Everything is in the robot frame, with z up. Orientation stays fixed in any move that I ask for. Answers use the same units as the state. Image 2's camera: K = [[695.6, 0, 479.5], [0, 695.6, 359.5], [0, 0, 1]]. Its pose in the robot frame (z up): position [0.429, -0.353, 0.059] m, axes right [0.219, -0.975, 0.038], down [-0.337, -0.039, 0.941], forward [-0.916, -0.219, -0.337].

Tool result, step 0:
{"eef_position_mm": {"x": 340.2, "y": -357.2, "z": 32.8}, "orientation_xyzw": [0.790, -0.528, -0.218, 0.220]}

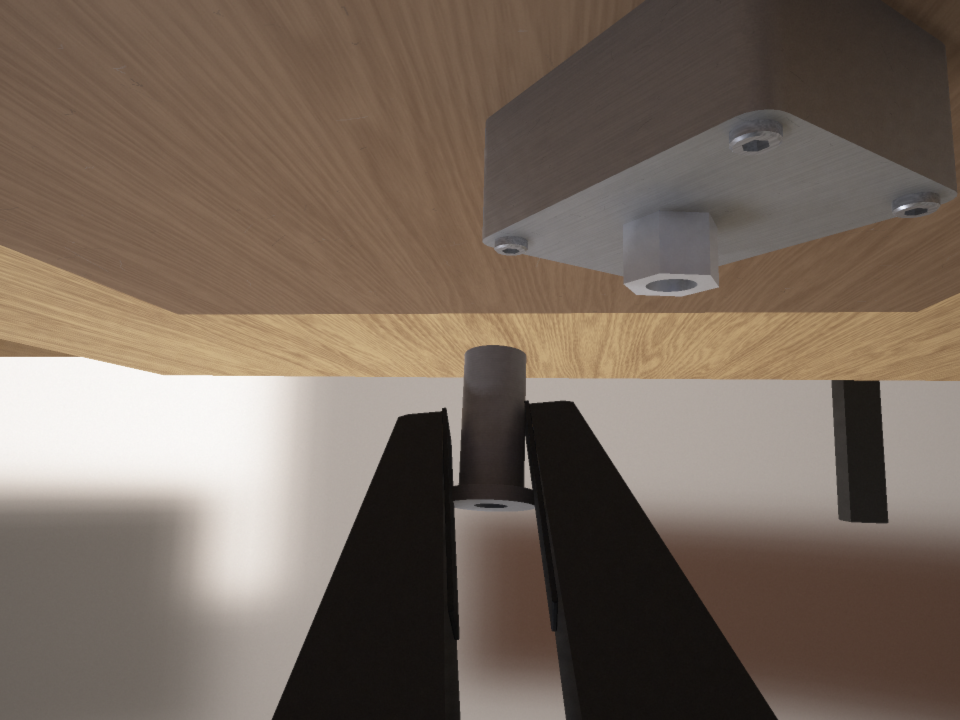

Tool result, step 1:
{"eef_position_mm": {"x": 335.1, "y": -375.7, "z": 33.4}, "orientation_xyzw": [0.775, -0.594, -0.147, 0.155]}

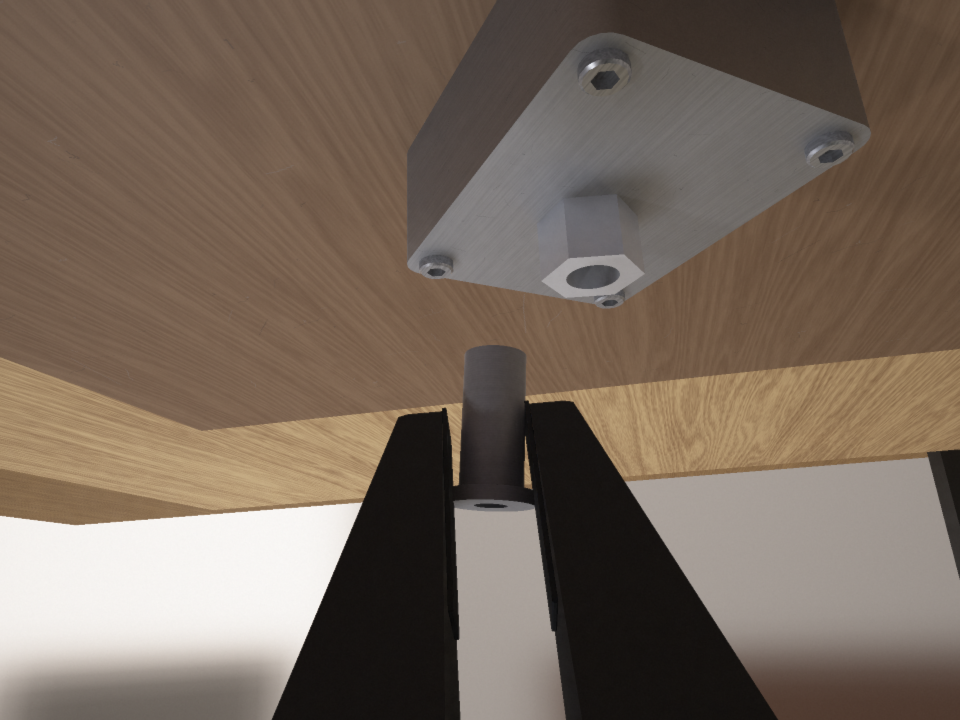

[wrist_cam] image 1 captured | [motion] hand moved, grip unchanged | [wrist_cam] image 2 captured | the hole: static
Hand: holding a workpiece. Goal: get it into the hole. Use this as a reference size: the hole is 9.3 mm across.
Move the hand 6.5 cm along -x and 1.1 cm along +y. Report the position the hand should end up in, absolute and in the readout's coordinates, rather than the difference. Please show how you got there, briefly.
Now at {"x": 335.1, "y": -375.7, "z": 33.4}
Move by {"x": -65.0, "y": 11.0, "z": 0.0}
x: 335.1 - 65.0 = 270.1
y: -375.7 + 11.0 = -364.7
z: 33.4 + 0.0 = 33.4
So: {"x": 270.1, "y": -364.7, "z": 33.4}
